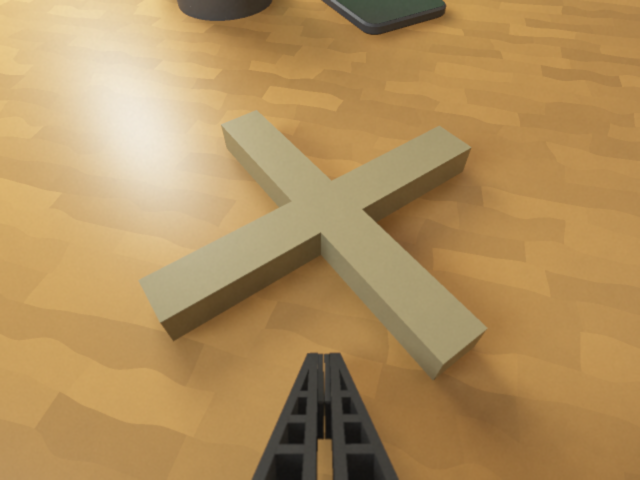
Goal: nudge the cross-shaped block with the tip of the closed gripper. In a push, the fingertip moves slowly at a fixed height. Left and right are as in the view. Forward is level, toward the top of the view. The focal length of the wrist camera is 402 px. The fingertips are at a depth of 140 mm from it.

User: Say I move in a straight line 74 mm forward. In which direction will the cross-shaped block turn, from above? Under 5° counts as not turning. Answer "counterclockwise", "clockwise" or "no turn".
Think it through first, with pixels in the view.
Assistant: The push goes from [324, 369] to [323, 211].
In the view, it goes mostly up.
The center of mass is at [326, 217].
The push's line passes through the center of mass.
Pushing up, through the center of mass, slides it with almost no turn.
Answer: no turn

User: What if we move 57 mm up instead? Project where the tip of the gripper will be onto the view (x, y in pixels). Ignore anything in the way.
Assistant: [323, 282]
